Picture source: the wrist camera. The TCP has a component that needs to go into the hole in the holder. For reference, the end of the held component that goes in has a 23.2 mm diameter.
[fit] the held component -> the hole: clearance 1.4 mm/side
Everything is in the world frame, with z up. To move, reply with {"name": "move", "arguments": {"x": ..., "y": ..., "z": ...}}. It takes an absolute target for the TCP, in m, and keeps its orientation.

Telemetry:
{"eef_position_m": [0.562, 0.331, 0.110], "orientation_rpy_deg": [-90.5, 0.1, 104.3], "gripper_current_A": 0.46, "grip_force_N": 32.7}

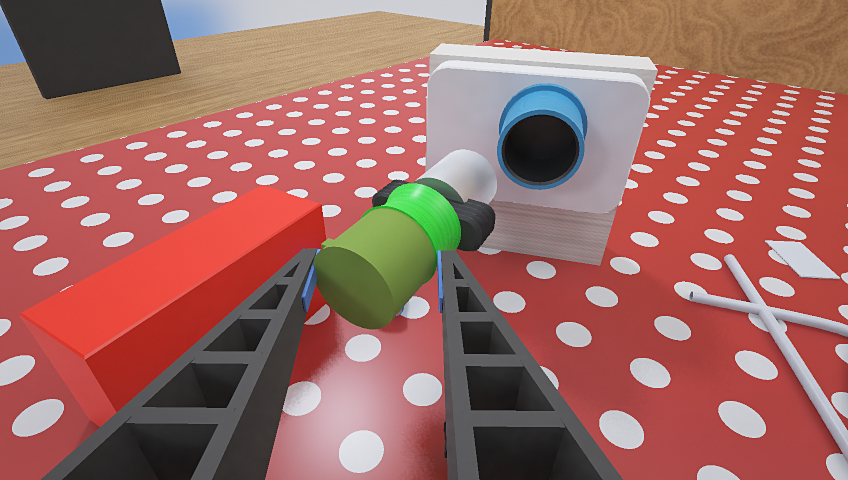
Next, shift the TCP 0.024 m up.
{"name": "move", "arguments": {"x": 0.562, "y": 0.331, "z": 0.134}}
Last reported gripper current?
0.46 A
